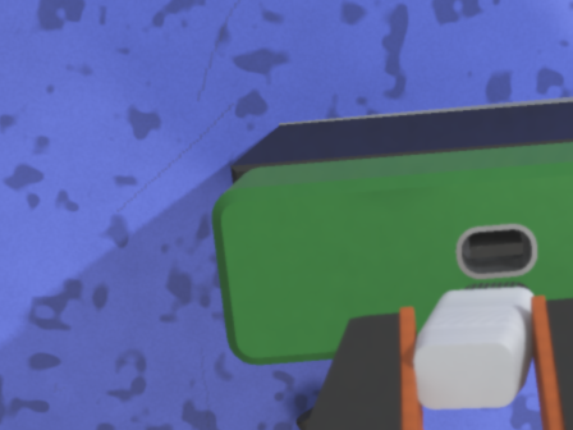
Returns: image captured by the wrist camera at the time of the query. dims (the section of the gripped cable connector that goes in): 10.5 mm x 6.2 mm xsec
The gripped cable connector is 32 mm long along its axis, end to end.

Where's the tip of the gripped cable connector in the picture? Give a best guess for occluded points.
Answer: [496, 303]
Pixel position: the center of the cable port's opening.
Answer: [496, 251]
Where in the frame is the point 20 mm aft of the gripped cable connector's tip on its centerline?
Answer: [478, 345]
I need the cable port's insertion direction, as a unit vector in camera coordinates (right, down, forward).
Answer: [-0.02, -0.24, 0.97]
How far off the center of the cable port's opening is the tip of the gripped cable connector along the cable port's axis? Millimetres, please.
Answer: Can't tell exactly when looking along the axis: roughly 7 to 28 mm. A side view would settle it.
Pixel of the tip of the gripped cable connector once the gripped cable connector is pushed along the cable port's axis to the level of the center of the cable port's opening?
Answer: [491, 270]
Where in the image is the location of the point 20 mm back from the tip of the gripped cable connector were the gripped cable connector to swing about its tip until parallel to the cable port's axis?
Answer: [503, 342]
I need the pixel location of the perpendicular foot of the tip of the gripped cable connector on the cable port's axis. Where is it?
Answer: [502, 282]
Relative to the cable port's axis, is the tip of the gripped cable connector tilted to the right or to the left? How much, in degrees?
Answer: 9° right
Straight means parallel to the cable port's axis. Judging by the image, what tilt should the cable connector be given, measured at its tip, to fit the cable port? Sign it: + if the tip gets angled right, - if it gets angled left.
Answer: -9°
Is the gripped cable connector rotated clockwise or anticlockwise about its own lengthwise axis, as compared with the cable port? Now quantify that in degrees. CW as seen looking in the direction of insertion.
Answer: 0°
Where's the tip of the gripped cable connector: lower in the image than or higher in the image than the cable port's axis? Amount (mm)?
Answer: 3 mm lower
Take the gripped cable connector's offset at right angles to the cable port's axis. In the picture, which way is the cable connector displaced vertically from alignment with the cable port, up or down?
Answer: Down
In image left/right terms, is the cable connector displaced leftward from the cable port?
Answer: Yes
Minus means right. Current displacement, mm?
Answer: 1 mm
